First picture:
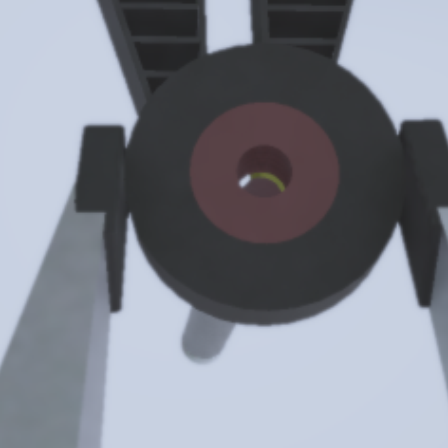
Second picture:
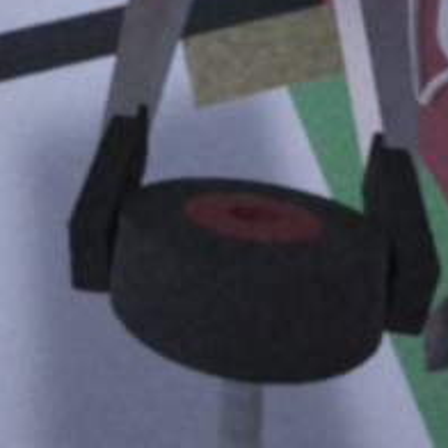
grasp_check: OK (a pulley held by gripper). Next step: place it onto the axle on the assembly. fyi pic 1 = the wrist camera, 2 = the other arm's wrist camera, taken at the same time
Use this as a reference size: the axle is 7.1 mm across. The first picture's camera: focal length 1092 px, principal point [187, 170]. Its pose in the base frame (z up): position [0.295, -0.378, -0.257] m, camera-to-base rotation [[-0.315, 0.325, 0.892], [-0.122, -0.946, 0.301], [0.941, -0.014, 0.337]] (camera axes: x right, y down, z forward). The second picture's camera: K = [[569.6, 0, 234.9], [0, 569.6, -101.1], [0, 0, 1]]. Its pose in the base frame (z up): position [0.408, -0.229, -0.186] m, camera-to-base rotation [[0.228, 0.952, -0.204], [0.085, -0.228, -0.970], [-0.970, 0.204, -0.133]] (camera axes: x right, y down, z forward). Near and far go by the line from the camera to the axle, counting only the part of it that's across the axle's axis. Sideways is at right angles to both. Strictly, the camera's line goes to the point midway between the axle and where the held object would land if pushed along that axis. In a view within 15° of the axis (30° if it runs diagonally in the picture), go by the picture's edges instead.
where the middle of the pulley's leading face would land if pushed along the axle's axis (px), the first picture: [259, 200]
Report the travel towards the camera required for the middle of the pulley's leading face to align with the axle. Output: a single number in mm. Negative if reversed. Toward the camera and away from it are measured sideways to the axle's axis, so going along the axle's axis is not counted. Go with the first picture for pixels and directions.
-0.5
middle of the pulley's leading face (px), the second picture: [244, 303]
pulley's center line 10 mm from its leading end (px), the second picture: [251, 234]
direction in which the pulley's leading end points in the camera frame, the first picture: [0.02, 0.32, 0.95]
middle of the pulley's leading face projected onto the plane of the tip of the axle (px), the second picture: [244, 318]
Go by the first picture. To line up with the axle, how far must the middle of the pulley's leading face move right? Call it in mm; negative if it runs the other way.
0.1
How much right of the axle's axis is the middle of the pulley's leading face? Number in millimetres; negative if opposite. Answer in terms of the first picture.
-0.1
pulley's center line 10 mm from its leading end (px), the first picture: [263, 177]
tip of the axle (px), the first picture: [261, 197]
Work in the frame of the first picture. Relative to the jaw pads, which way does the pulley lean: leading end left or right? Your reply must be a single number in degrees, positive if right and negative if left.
0
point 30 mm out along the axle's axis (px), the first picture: [286, 135]
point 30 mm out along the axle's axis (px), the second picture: [248, 115]
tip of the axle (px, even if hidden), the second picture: [242, 319]
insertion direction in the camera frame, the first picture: [-0.05, 0.31, 0.95]
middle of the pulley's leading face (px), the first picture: [260, 196]
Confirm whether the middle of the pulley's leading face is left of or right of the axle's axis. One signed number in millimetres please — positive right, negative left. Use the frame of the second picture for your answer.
0.3
